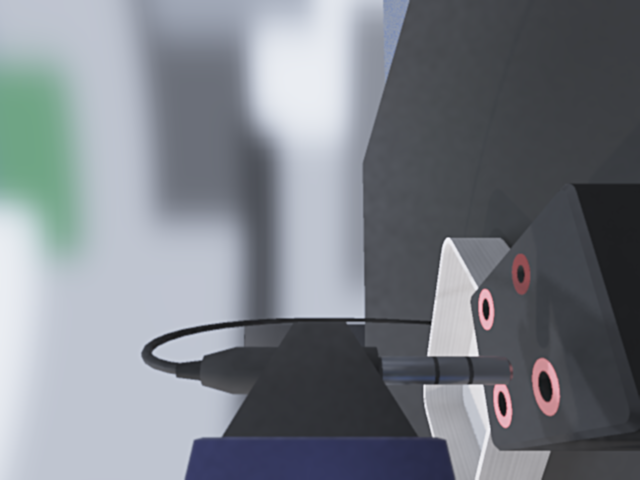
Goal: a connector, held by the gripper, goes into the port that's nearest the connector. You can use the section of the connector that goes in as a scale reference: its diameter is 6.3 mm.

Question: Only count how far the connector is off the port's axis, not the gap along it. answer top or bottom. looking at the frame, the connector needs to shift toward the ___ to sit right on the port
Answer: bottom
